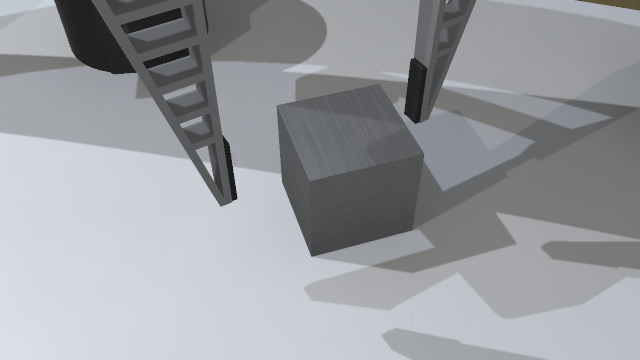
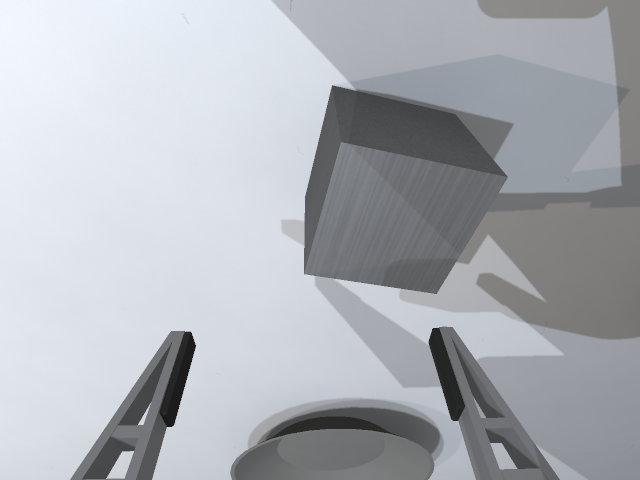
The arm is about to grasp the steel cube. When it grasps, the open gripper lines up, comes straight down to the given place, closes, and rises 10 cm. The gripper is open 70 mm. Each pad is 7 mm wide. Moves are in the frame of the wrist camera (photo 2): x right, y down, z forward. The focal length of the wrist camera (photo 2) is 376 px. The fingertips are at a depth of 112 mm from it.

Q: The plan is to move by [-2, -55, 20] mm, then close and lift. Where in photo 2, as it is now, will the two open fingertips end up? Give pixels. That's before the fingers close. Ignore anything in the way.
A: [207, 166] and [406, 165]

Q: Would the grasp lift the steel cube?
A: No.
